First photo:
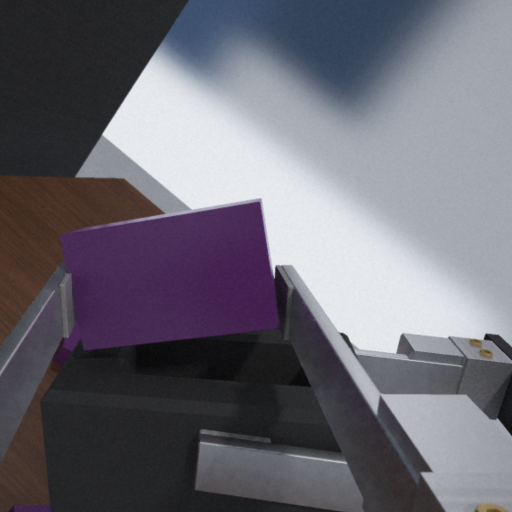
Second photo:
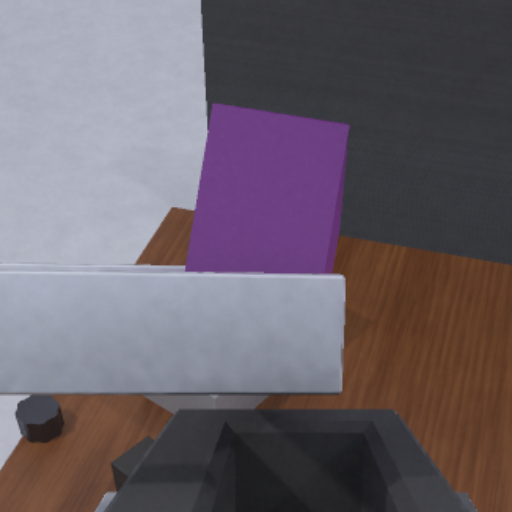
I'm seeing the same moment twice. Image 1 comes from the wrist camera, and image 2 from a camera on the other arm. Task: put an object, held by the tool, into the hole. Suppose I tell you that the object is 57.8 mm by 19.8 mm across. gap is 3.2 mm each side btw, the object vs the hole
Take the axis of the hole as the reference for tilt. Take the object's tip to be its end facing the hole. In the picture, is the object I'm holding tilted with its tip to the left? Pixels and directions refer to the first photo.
No

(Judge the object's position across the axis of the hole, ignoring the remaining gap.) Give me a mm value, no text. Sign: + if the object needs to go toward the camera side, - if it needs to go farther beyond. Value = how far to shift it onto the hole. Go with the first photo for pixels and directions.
-7.5

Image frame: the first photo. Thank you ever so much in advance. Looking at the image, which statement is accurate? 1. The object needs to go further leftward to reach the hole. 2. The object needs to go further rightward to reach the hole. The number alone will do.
2

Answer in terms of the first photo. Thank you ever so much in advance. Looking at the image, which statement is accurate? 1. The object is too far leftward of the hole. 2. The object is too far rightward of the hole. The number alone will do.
1

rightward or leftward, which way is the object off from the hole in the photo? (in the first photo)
leftward

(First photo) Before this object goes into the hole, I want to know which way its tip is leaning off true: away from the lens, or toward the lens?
Toward the lens

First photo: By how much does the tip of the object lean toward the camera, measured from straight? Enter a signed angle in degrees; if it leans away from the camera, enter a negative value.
10.5°

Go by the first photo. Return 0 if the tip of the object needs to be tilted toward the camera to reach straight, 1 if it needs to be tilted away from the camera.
1
